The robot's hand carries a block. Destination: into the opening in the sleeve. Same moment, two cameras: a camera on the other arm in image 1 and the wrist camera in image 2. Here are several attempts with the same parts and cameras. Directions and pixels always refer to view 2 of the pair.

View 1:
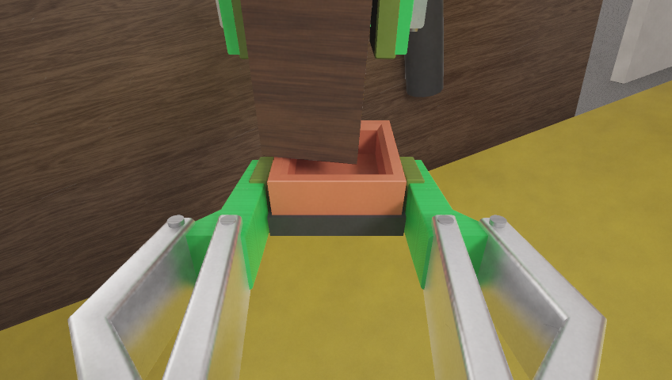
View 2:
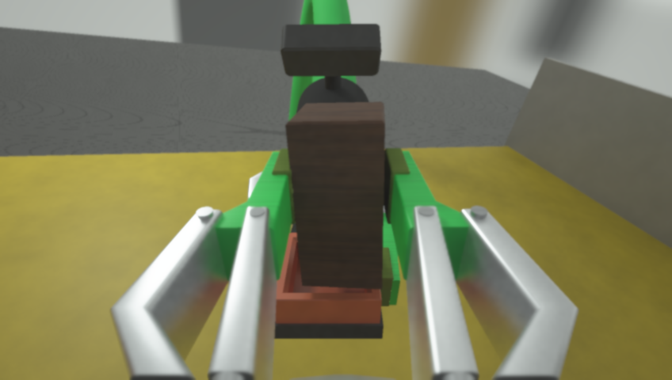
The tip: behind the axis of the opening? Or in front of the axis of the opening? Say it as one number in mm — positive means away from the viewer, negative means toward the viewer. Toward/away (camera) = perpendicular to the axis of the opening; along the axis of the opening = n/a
-4.5
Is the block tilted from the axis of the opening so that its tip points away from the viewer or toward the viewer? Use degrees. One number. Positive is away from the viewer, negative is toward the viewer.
-6
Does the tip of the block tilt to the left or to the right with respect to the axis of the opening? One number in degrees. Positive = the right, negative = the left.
2
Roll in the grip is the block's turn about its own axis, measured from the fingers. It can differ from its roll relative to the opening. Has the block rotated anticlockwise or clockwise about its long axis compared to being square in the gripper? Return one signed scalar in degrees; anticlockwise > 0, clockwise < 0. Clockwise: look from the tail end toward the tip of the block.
-6
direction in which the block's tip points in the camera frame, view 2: [0.04, 0.91, 0.42]

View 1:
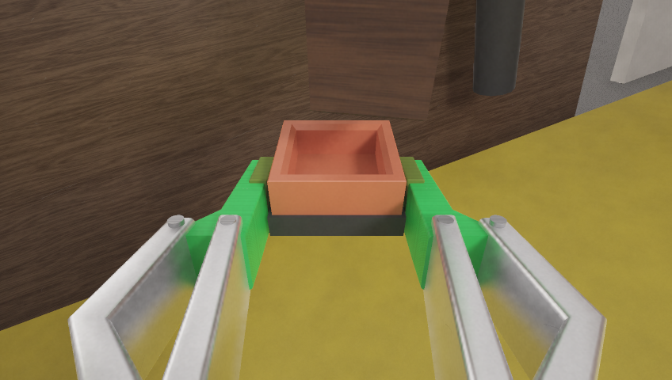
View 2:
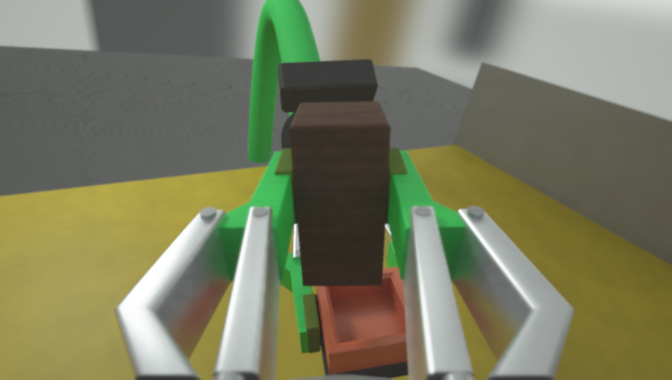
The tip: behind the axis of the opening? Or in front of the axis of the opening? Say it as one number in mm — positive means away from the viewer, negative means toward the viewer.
3.9
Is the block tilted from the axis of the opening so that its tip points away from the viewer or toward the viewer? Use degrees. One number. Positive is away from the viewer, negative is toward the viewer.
-3
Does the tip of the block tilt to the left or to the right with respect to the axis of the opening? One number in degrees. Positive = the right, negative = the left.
1
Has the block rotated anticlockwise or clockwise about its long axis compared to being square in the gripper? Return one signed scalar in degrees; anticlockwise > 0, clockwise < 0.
0
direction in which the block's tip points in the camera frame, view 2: [0.02, 0.88, 0.47]

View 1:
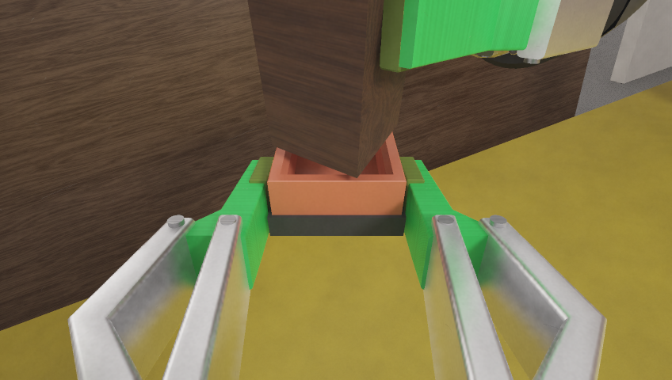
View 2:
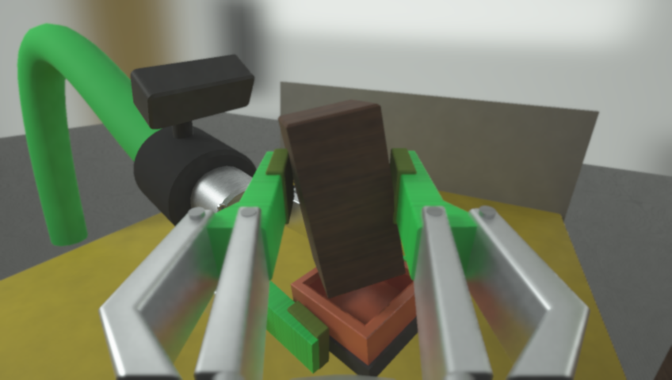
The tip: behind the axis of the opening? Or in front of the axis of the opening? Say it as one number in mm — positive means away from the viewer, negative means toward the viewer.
1.9
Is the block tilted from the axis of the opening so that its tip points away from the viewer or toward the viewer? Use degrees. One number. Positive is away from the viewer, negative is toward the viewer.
-6
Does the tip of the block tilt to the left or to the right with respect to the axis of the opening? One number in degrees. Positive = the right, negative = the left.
7
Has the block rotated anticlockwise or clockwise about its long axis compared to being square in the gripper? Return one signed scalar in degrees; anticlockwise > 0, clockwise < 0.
15
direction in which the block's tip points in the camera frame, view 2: [0.19, 0.92, 0.34]

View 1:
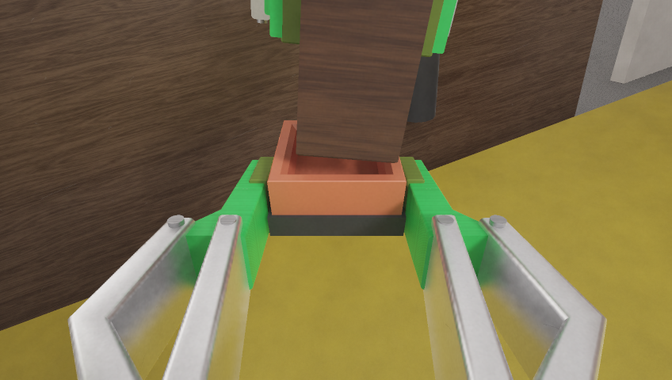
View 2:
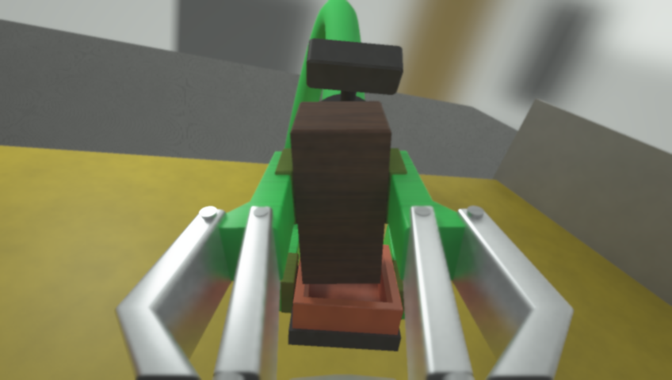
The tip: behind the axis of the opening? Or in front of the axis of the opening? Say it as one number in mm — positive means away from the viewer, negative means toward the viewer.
2.0
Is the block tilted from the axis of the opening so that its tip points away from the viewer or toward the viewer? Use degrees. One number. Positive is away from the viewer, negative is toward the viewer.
4
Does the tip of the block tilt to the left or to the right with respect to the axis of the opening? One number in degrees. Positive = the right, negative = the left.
5
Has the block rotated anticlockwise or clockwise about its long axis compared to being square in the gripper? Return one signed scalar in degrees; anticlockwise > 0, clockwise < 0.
0
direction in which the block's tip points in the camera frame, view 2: [0.01, 0.86, 0.51]
